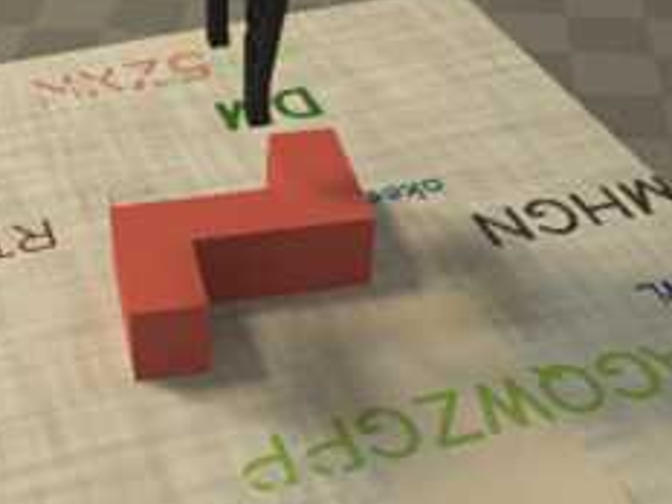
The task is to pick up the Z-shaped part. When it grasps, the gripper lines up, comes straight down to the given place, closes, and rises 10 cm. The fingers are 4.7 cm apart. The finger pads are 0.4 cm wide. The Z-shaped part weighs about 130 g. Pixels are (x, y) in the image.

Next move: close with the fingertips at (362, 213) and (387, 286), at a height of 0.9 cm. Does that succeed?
No
